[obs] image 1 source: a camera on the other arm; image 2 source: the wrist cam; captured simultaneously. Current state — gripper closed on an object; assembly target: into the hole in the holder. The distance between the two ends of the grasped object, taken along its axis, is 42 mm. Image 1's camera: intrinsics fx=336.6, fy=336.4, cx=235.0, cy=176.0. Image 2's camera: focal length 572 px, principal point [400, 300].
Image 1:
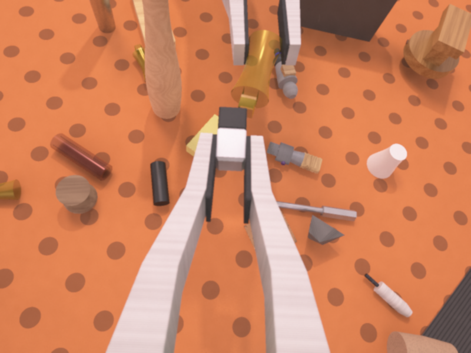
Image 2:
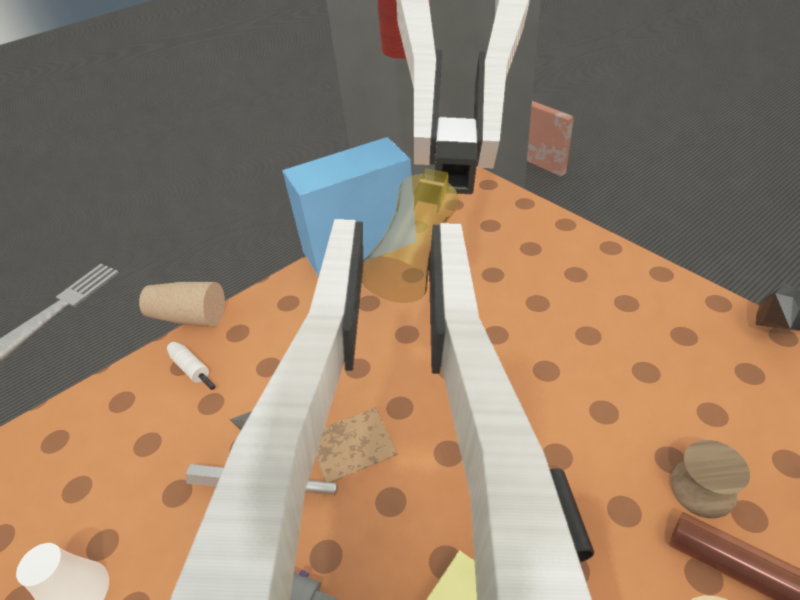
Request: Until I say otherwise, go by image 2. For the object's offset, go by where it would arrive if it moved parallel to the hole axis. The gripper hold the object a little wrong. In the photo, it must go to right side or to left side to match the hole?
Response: Right side
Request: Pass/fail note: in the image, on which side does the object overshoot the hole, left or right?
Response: Left
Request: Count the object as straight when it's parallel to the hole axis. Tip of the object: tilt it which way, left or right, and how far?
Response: 12° to the left
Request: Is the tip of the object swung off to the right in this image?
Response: Yes.
